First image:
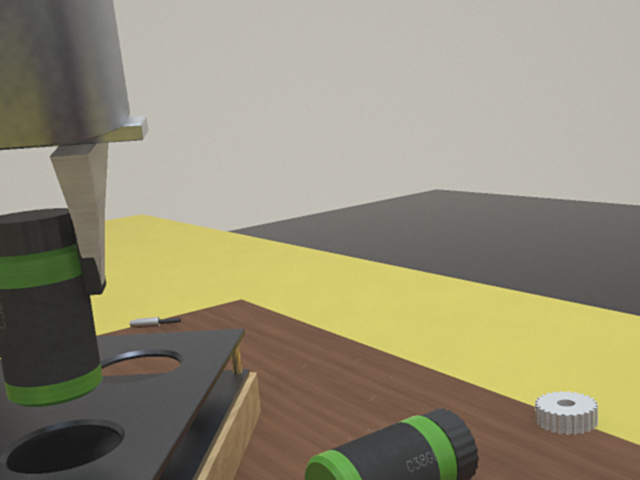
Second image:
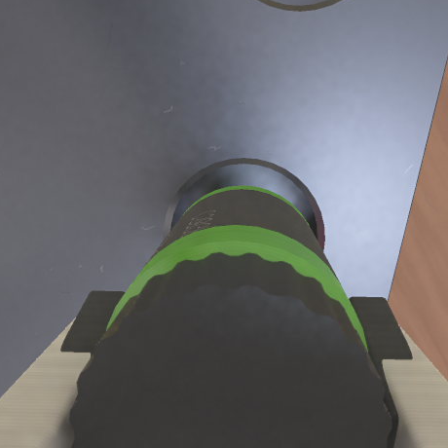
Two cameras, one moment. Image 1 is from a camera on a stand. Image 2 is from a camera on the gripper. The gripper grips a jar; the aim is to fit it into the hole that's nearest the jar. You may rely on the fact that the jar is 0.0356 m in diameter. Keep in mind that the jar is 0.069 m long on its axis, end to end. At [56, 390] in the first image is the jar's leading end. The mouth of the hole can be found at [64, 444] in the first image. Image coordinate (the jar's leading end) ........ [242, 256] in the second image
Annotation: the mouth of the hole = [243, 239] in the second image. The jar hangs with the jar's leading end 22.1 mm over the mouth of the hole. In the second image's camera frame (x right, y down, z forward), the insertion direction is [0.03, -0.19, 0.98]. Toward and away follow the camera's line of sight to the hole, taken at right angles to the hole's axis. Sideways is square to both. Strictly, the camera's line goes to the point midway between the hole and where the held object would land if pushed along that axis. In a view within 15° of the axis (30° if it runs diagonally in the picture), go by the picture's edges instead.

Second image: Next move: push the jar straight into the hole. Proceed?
Yes. It's lined up and straight, so slide it straight in.
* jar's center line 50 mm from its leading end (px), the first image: [36, 266]
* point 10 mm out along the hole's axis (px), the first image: [60, 420]
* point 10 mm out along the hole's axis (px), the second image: [243, 248]
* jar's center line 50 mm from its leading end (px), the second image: [235, 351]
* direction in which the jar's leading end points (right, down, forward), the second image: [0.03, -0.19, 0.98]
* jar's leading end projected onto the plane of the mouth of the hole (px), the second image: [243, 235]
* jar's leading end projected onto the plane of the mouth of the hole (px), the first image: [65, 443]
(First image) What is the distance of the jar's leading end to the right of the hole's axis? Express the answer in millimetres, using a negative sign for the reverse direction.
0.4
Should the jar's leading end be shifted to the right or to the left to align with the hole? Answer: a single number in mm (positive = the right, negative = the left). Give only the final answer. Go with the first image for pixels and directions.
-0.4
